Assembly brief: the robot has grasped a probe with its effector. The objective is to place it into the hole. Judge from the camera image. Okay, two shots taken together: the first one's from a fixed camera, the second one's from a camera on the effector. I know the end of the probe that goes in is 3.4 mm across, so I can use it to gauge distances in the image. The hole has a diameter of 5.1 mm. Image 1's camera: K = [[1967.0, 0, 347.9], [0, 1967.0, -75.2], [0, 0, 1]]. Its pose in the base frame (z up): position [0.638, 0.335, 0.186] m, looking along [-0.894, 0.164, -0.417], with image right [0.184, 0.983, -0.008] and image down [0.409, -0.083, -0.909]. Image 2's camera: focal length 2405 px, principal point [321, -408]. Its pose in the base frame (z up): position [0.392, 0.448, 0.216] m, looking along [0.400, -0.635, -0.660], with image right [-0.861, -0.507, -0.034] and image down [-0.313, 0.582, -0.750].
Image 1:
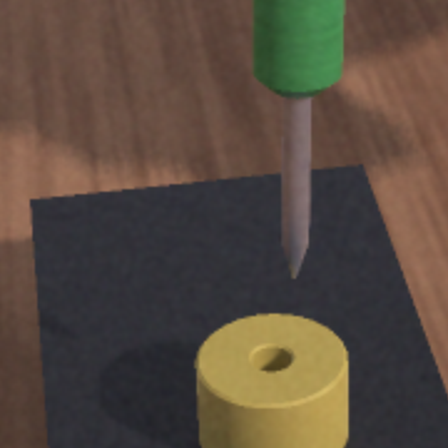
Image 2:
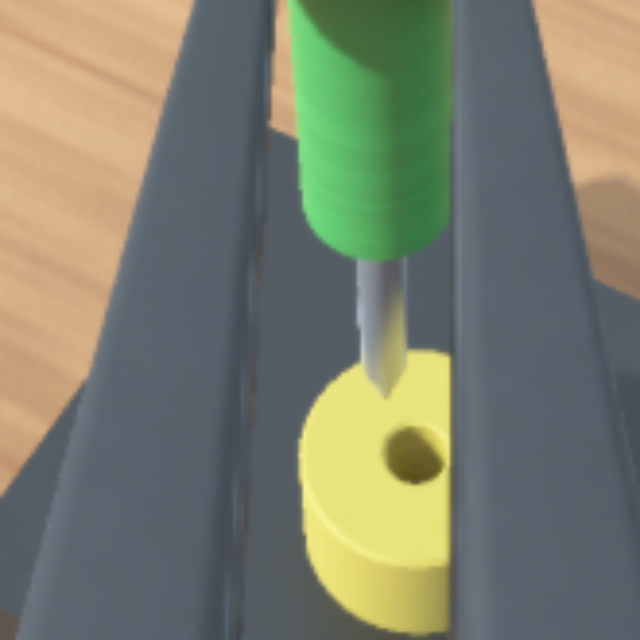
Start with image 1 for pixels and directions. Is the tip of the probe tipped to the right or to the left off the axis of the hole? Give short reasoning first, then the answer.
Tip at [294, 277]
30 mm back along its center line: [297, 56]
If it were straight, that would be at [289, 59]
The difference has a component of 8.7 px to the right
At about 8.72 px/mm, that's 8.7 / 8.72 = 1.0 mm
Its tail end leans asin(1.0 / 30) = 2° that way, so its tip points to the left
Answer: left

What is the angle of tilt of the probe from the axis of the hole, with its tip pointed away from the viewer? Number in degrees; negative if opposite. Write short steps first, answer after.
Tip at [294, 277]
30 mm back along its center line: [297, 56]
If it were straight, that would be at [289, 59]
The difference has a component of 3.0 px away from the viewer
At about 4.17 px/mm, that's 3.0 / 4.17 = 0.7 mm
Its tail end leans asin(0.7 / 30) = 1° that way, so its tip points toward the viewer
Answer: -1

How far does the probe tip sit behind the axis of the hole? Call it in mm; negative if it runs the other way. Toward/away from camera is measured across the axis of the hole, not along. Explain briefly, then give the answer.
Image 1: tip at [294, 277], hole at [271, 357]
Image 2: tip at [385, 396], hole at [416, 452]
Let g be the gap along the axis, d the offset away from image 1's camera, and s the offset to the right in image 1
s ≈ 3.0 mm
In image 1 it looks 9.3 mm out along the axis: 0.8 g + 0.6 d = 9.3
In image 2 it looks 4.1 mm out along the axis: 0.48 g - 0.53 d - 0.69 s = 4.1
Solving: g = 12.1 mm, d = -0.7 mm
Answer: -0.7

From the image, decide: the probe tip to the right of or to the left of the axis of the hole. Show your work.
Tip at [294, 277], hole at [271, 357]
Gap along the axis ≈ 12.1 mm
Pushed straight in, it lands at [296, 359]
Its miss has a component of 24.3 px to the right
Scale that way ≈ 8.1 px/mm
Offset = 24.3 / 8.1 = 3.0 mm
Answer: right
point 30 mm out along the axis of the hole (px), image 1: [265, 148]
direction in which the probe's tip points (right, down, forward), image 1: [-0.02, 0.92, 0.39]
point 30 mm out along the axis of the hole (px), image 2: [412, 238]
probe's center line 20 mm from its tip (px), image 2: [380, 256]
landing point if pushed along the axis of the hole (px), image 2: [387, 476]
